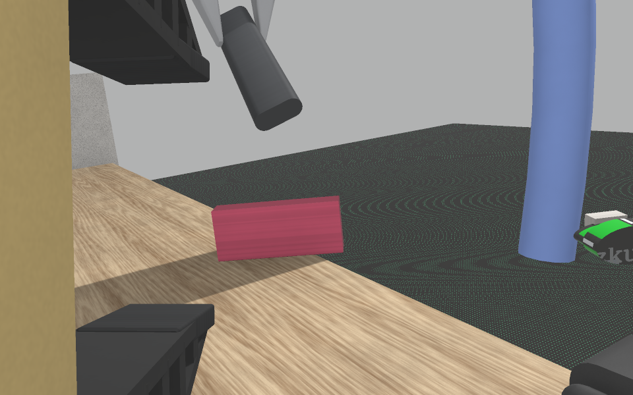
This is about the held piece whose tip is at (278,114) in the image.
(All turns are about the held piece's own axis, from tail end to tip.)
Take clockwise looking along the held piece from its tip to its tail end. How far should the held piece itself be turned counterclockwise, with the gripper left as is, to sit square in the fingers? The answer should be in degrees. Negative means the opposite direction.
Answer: -30

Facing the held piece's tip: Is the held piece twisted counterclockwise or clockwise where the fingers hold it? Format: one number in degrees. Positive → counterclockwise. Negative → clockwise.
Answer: 30
